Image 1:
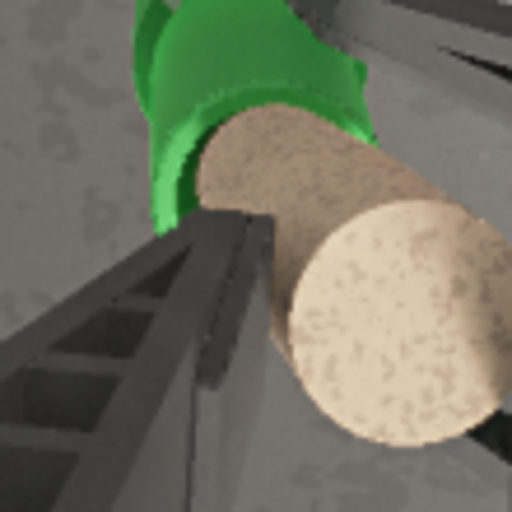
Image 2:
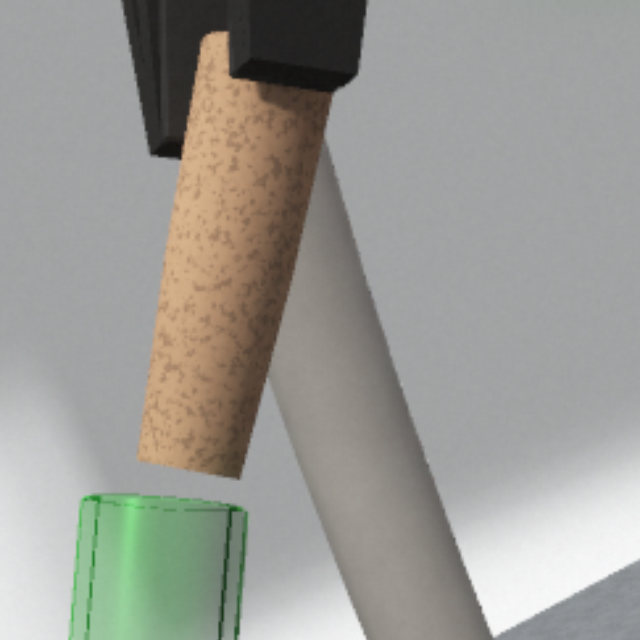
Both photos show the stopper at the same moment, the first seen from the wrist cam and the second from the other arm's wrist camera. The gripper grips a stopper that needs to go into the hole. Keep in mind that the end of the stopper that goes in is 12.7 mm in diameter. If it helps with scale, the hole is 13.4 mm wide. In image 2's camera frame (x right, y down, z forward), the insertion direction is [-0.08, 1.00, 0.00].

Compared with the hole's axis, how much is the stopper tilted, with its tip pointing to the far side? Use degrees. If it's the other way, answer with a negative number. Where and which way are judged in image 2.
6
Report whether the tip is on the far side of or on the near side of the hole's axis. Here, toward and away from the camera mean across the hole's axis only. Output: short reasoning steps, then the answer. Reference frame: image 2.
Image 2: tip at (188, 469), hole at (164, 503)
Image 1: tip at (273, 180), hole at (270, 200)
Let g be the gap along the axis, d the offset away from image 2's camera, and s the offset to the right in image 2
s ≈ 2.0 mm
In image 2 it looks 3.5 mm out along the axis: 1.0 g - 0.08 d = 3.5
In image 1 it looks 0.4 mm across the axis (right is positive): -0.82 d + 0.57 s = 0.4
Solving: g = 3.6 mm, d = 0.9 mm
=> Far side
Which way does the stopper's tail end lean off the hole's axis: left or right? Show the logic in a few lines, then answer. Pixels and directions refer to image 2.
Tip at (188, 469)
30 mm back along its center line: (248, 165)
If it were straight, that would be at (213, 169)
The difference has a component of 34.3 px right
At about 10.24 px/mm, that's 34.3 / 10.24 = 3.3 mm
Its tail end leans asin(3.3 / 30) = 6° that way, so its tip points left
=> Right
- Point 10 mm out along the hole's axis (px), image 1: (276, 237)
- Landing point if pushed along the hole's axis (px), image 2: (185, 505)
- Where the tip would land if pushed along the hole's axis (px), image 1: (271, 168)
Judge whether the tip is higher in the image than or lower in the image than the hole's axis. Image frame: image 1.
Higher
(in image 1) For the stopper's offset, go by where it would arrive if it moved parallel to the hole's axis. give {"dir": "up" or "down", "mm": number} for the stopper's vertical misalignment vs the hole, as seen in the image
{"dir": "up", "mm": 2.3}
